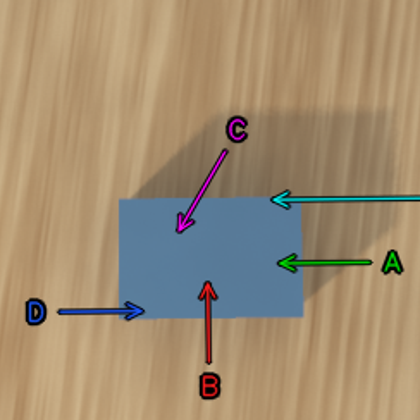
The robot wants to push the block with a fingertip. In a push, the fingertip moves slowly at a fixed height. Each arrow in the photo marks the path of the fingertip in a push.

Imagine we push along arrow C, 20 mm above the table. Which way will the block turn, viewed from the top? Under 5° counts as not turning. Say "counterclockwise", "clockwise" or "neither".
counterclockwise

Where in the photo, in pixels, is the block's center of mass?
(208, 258)
